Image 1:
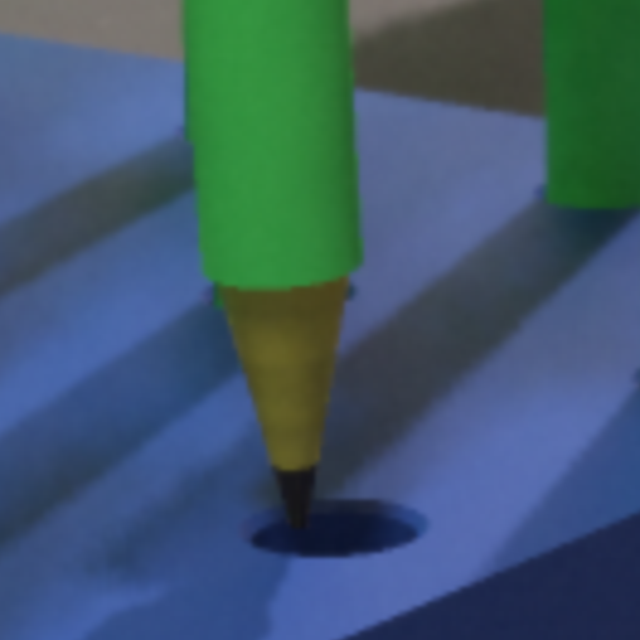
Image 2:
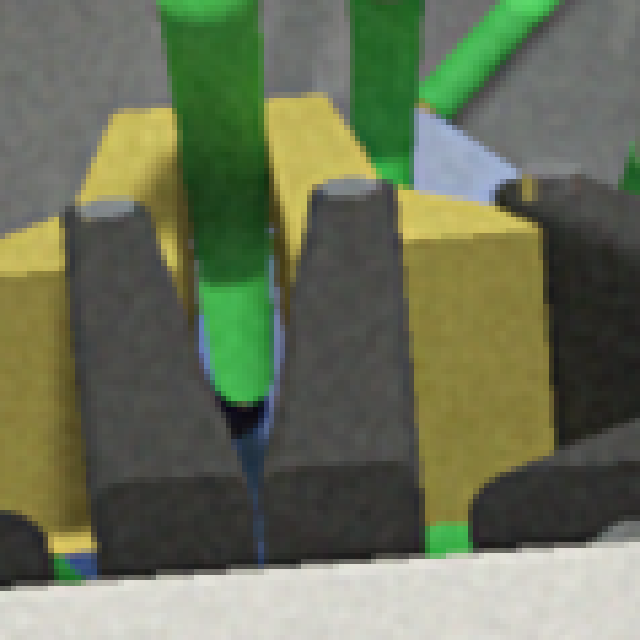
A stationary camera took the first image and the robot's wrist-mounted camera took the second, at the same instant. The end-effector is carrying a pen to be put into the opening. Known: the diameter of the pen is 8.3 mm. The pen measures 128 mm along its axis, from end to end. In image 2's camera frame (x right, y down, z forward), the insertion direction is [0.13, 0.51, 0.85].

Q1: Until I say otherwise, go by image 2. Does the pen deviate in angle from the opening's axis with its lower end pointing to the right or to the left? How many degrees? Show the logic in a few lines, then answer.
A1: Lower end at [246, 403]
50 mm back along its center line: [233, 266]
If it were straight, that would be at [216, 281]
The difference has a component of 20.8 px to the right
At about 9.06 px/mm, that's 20.8 / 9.06 = 2.3 mm
Its top leans asin(2.3 / 50) = 3° that way, so its lower end points to the left
Final answer: Left, 3°
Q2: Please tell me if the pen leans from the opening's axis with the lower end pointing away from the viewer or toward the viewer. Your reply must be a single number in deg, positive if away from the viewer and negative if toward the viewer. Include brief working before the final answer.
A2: Lower end at [246, 403]
50 mm back along its center line: [233, 266]
If it were straight, that would be at [216, 281]
The difference has a component of 10.2 px away from the viewer
At about 8.78 px/mm, that's 10.2 / 8.78 = 1.2 mm
Its top leans asin(1.2 / 50) = 1° that way, so its lower end points toward the viewer
Final answer: -1
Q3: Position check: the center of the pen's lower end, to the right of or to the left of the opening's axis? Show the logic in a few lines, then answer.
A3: Lower end at [246, 403], opening at [233, 405]
Gap along the axis ≈ 0.2 mm
Pushed straight in, it lands at [246, 404]
Its miss has a component of 13.2 px to the right
Scale that way ≈ 7.27 px/mm
Offset = 13.2 / 7.27 = 1.8 mm
Final answer: Right
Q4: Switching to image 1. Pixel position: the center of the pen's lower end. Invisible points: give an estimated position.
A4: [298, 526]
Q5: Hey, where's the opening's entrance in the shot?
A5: [334, 527]
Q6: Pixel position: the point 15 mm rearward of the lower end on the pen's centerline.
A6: [281, 252]
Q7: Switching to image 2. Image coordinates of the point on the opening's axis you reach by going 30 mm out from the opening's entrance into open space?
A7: [215, 339]
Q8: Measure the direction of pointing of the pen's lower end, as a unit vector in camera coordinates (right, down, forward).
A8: [0.09, 0.54, 0.83]
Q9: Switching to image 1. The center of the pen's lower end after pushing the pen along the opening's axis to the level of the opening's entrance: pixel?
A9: [299, 529]
